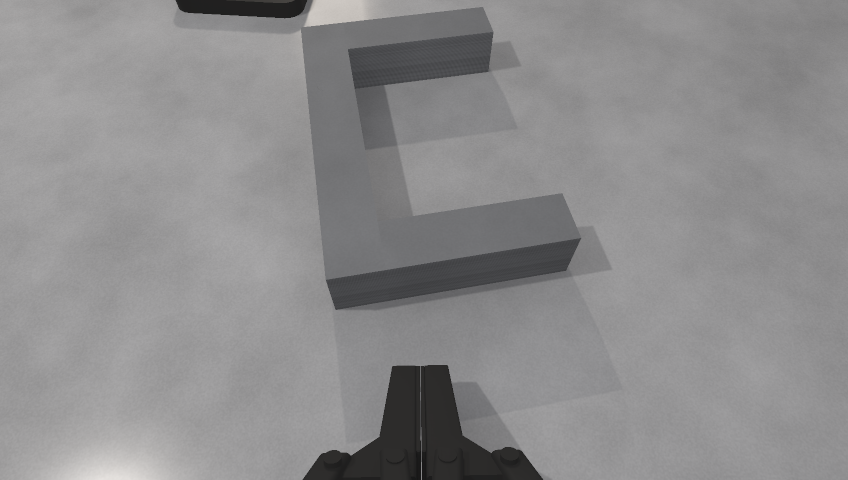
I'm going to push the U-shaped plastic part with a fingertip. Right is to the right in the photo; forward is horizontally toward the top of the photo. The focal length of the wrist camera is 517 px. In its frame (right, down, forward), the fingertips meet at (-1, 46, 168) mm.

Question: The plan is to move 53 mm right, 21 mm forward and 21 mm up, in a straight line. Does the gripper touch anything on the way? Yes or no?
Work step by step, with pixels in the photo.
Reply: Path of the gripper's tip: (420, 380) to (588, 294)
Height above the table: 11 mm to 32 mm
Nothing is in the way.
Answer: No

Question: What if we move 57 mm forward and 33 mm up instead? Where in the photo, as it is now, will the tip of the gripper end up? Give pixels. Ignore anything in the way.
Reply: (420, 179)

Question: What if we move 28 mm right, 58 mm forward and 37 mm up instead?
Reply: (505, 169)

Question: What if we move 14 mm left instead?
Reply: (376, 380)

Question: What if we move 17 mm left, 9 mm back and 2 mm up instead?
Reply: (367, 406)
